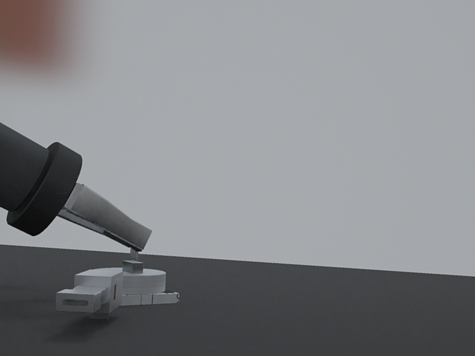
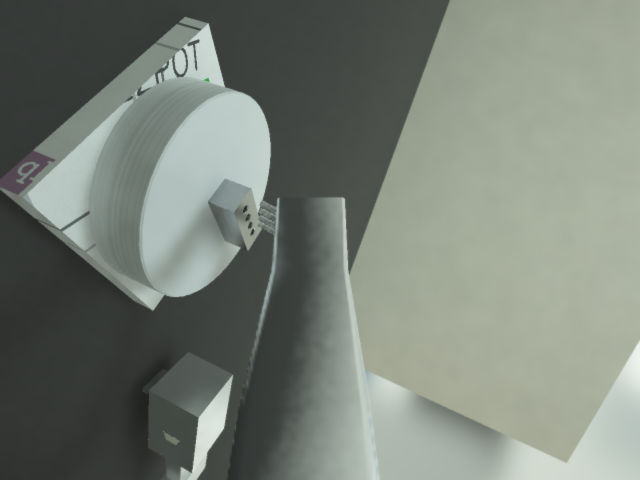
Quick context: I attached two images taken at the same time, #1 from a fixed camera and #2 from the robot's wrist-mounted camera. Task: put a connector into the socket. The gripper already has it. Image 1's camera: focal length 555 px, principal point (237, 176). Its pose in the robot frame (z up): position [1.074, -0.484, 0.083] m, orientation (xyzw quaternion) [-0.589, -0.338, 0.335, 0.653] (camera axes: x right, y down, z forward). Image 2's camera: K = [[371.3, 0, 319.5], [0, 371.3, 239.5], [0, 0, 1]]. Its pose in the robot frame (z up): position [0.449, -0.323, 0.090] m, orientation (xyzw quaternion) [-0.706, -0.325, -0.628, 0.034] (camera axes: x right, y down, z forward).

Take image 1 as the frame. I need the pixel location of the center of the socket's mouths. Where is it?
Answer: (133, 261)
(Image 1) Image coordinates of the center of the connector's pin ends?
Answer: (133, 257)
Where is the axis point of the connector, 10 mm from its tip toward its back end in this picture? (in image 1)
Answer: (134, 247)
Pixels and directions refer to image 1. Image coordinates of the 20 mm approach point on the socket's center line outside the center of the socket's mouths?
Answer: (134, 241)
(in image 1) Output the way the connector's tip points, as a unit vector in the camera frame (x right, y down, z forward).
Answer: [-0.15, 0.98, 0.11]
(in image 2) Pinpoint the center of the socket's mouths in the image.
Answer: (249, 221)
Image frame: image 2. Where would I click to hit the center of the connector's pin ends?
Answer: (259, 213)
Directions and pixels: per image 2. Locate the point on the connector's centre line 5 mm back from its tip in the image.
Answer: (272, 220)
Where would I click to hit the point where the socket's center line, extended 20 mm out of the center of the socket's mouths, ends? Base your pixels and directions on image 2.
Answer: (299, 241)
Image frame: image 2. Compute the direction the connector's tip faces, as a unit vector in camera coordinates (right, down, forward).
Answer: [-0.88, -0.47, 0.03]
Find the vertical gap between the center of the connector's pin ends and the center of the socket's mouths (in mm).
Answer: 4
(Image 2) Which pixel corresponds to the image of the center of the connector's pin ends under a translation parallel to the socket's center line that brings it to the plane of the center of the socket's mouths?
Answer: (250, 210)
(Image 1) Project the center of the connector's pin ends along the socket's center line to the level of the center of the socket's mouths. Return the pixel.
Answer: (133, 261)
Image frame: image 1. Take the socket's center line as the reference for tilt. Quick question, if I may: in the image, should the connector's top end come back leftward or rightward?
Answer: It should come back 4° leftward.
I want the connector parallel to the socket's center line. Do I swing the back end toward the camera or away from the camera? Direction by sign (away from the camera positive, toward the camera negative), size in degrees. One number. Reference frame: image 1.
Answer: +11
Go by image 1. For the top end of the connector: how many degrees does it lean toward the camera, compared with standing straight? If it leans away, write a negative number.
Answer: +11°
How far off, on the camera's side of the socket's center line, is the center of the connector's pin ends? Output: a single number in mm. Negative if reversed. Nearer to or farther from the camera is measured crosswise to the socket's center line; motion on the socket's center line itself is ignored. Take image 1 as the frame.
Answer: -5
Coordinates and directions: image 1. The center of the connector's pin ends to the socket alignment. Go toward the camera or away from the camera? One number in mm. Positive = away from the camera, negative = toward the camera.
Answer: -5
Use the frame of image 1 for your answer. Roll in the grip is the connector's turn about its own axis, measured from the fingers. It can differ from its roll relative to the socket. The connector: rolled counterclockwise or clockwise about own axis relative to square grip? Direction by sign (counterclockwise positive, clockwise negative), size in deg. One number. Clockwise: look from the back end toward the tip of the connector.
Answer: 0
